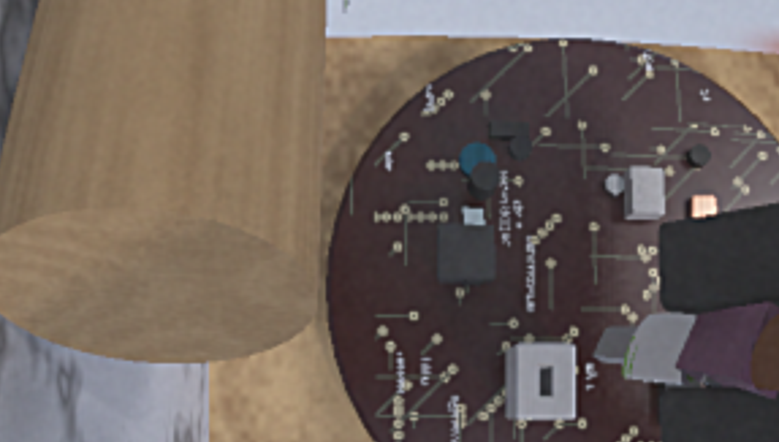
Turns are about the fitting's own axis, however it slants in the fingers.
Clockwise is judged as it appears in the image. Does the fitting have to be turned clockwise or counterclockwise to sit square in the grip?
Counterclockwise

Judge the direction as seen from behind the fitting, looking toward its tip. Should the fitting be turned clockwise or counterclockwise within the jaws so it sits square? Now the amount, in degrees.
Counterclockwise, 25.7°

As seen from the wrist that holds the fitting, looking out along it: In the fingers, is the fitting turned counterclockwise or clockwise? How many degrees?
Clockwise, 25.7°
